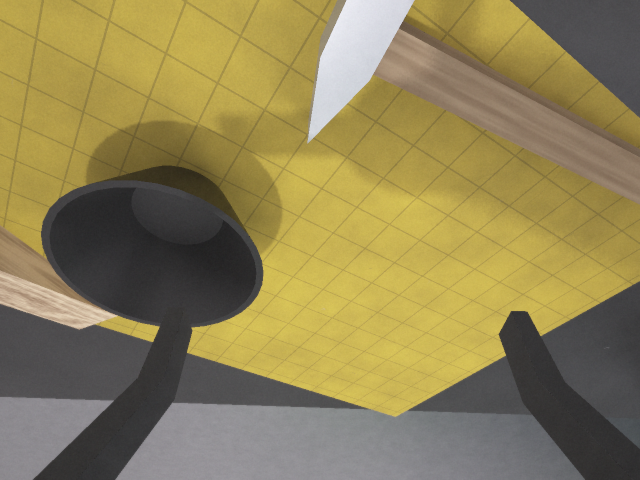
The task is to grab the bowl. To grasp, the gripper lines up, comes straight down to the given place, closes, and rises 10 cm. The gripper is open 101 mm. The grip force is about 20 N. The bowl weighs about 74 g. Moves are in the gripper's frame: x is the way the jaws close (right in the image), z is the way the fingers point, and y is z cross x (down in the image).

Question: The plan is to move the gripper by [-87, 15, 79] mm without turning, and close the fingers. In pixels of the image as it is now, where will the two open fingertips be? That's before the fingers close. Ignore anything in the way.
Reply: [51, 199] and [262, 202]

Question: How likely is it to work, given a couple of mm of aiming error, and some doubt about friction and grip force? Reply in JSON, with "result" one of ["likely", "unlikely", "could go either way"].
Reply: {"result": "could go either way"}

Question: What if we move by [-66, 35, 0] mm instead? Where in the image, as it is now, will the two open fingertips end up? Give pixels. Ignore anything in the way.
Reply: [31, 373] and [300, 375]

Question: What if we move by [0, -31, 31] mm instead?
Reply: [191, 181] and [504, 185]

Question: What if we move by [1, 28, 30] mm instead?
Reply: [220, 300] and [463, 303]

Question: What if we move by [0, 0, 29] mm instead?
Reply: [206, 254] and [480, 258]

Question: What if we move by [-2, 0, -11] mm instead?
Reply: [173, 349] and [508, 353]

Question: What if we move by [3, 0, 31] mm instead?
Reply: [215, 249] and [485, 253]
